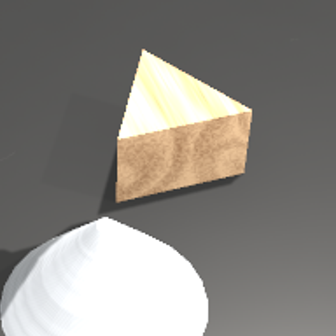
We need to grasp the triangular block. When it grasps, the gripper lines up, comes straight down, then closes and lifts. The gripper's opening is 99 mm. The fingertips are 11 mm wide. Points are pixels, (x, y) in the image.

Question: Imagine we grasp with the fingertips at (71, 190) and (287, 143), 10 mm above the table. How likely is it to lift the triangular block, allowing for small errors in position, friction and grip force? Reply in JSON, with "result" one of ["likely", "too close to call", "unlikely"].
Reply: {"result": "likely"}
